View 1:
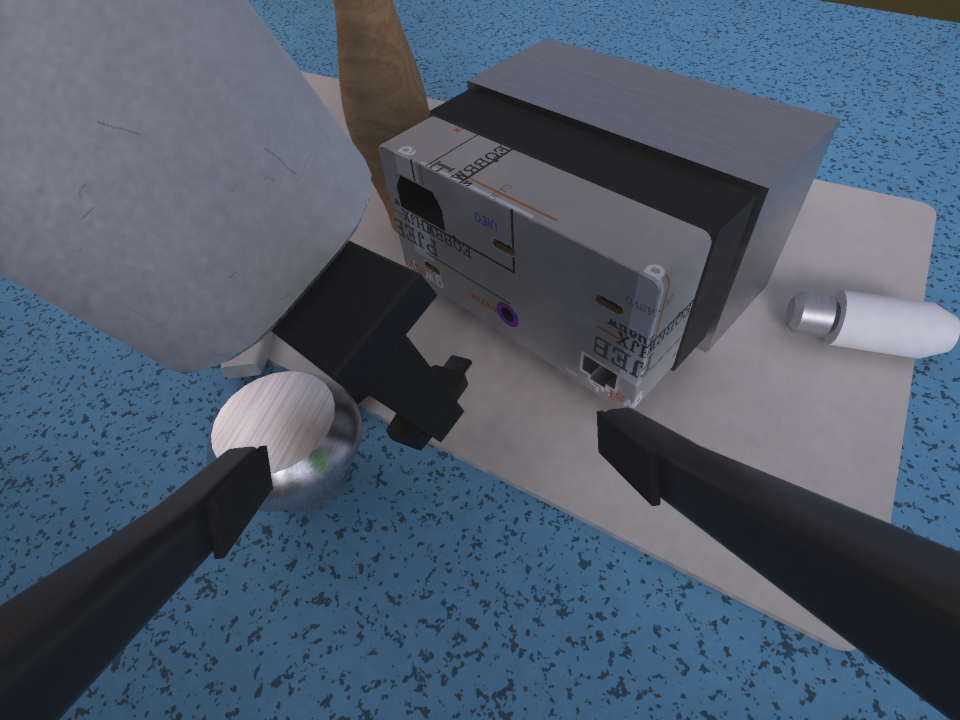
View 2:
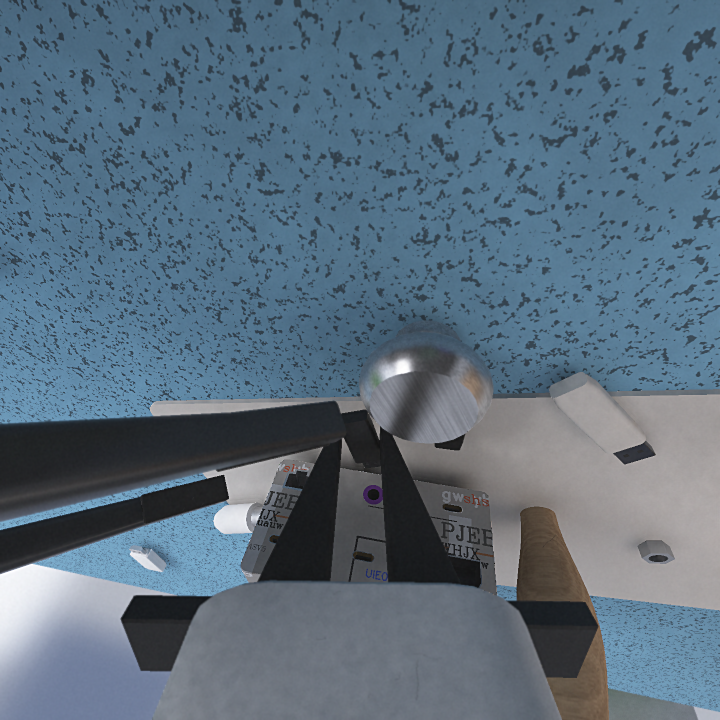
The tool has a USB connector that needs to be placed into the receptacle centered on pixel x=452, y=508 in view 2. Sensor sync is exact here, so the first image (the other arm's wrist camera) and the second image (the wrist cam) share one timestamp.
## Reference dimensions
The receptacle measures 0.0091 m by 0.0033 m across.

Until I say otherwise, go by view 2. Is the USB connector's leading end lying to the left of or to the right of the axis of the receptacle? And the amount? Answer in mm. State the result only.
left, 39 mm
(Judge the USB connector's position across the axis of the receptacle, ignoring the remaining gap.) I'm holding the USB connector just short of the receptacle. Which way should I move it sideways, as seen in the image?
Right.
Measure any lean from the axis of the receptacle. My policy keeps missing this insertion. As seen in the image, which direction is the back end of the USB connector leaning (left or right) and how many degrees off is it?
Left, 15 degrees
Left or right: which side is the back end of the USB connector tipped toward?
Left
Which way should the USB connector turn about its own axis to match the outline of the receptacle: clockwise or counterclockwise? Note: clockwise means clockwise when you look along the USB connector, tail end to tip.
clockwise
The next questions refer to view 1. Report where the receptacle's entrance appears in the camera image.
x=432, y=267
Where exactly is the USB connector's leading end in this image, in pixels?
x=461, y=359
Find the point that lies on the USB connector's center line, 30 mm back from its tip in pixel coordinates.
x=411, y=429
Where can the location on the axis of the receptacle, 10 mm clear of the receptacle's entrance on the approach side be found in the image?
x=412, y=281
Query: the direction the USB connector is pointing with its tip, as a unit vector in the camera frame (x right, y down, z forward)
[0.48, -0.69, 0.54]
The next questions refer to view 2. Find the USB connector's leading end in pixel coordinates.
x=373, y=465
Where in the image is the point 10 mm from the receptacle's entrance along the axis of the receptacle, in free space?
x=456, y=497
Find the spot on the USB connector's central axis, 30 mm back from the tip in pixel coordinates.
x=355, y=423
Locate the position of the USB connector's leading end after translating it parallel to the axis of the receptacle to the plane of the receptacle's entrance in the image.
x=371, y=491
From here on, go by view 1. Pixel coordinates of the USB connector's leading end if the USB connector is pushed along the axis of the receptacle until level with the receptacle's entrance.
x=510, y=318
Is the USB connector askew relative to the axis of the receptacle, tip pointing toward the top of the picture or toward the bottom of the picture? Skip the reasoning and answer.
up
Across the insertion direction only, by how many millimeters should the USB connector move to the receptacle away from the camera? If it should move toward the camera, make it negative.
+24 mm
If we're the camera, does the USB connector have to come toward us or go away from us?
away from us
